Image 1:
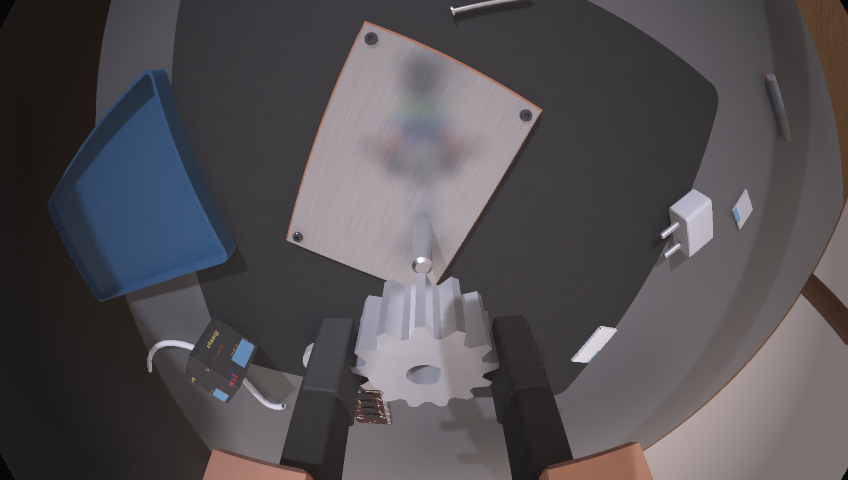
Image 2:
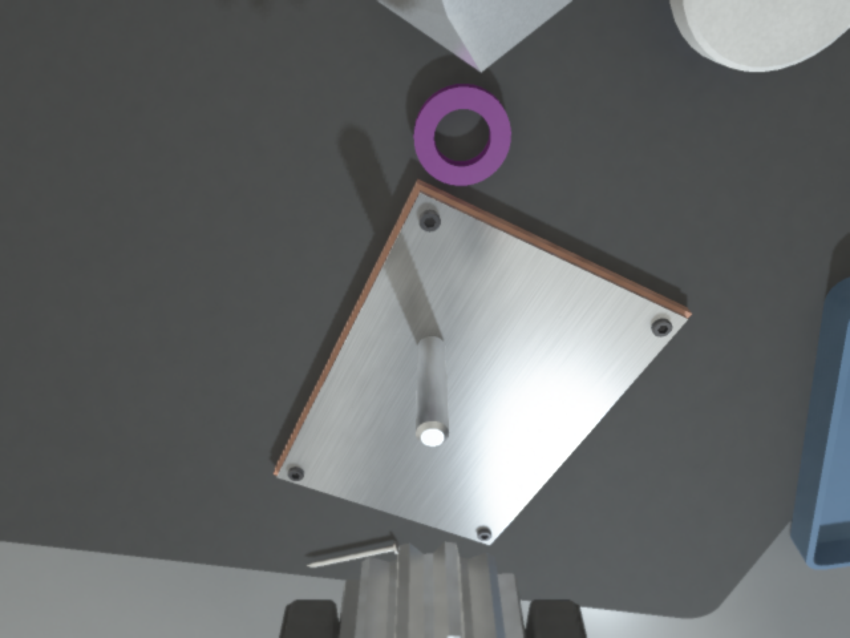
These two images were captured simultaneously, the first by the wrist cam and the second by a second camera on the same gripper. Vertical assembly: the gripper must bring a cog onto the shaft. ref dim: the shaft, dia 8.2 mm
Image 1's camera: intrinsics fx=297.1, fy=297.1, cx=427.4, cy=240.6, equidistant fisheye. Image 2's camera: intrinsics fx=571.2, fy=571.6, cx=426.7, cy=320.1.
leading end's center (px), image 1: [424, 322]
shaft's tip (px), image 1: [422, 268]
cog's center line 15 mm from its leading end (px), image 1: [424, 368]
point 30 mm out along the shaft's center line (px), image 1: [423, 324]
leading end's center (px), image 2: [431, 599]
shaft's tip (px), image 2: [432, 437]
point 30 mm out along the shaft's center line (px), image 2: [433, 546]
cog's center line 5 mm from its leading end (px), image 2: [431, 624]
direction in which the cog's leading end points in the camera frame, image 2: [-0.01, -0.52, 0.85]
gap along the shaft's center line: 36.5 mm
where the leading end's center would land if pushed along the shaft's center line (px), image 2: [430, 459]
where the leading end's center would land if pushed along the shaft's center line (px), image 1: [423, 251]
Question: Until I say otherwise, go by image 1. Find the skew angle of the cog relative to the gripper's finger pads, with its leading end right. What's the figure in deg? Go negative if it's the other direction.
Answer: 0.7
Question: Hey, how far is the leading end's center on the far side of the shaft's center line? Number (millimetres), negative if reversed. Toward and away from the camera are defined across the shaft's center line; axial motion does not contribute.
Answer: -7.5
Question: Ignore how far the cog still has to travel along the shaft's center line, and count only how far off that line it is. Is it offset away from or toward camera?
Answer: Toward
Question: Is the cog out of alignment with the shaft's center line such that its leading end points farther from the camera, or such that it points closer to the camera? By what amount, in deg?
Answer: closer, 1.5°
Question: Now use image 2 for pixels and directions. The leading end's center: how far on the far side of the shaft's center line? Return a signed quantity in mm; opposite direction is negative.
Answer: 7.4
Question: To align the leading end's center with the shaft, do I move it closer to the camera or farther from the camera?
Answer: closer
